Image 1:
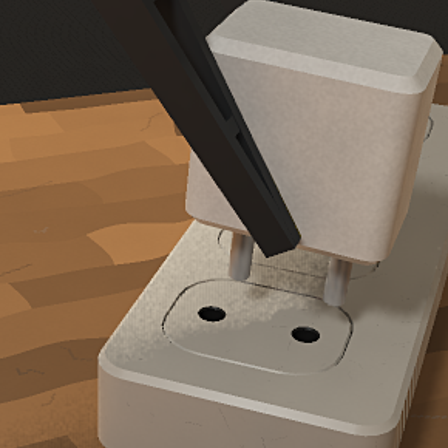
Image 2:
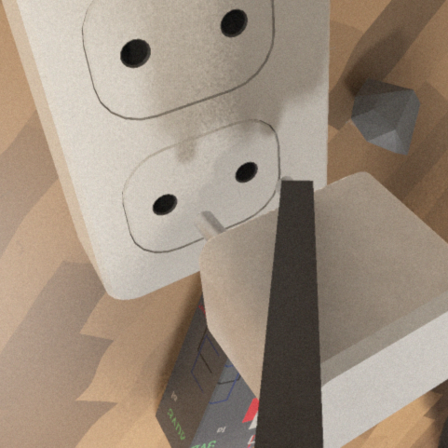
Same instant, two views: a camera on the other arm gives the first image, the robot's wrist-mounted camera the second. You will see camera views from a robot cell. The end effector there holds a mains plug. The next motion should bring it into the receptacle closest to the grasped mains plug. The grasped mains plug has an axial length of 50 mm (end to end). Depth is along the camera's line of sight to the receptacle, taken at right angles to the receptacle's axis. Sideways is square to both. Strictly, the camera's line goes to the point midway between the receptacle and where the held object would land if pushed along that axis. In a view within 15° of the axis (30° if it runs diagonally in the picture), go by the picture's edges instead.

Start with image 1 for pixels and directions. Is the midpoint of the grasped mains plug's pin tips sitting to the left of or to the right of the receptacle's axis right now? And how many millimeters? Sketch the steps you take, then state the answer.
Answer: Tip at [285, 288], receptacle at [258, 324]
Gap along the axis ≈ 8.5 mm
Pushed straight in, it lands at [281, 325]
Its miss has a component of 23.2 px to the right
Scale that way ≈ 5.14 px/mm
Offset = 23.2 / 5.14 = 4.5 mm
Final answer: Right, 4.5 mm

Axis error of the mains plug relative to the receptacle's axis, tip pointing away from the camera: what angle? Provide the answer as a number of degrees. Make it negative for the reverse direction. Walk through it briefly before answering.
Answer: Tip at [285, 288]
50 mm back along its center line: [326, 37]
If it were straight, that would be at [313, 35]
The difference has a component of 0.6 px nearer to the camera
At about 2.0 px/mm, that's 0.6 / 2.0 = 0.3 mm
Its rear end leans asin(0.3 / 50) = 0° that way
Final answer: 0

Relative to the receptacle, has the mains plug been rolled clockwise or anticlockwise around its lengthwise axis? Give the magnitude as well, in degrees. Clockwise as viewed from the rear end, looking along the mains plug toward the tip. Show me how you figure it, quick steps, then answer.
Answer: Across its tip, its midline runs from [228, 273] to [344, 304]
Matched to the receptacle, that would run from [227, 274] to [344, 303]
So it's rolled about 1° clockwise
Final answer: Clockwise, 1 deg

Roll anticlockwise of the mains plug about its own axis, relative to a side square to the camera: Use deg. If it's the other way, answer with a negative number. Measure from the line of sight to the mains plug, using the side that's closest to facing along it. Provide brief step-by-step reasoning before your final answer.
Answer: Across its tip, its midline runs from [228, 273] to [344, 304]
Square to the camera, that would run from [225, 279] to [345, 298]
So it's rolled about 11° clockwise
Final answer: -11
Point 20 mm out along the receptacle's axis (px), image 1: [267, 234]
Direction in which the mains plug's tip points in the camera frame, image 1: [-0.10, 0.83, 0.55]
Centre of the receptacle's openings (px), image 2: [206, 188]
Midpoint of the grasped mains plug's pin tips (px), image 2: [243, 200]
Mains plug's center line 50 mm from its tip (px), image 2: [399, 374]
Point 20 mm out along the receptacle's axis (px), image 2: [251, 248]
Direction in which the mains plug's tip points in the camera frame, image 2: [-0.56, -0.57, 0.61]
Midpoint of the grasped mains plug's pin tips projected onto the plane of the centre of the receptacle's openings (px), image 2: [224, 176]
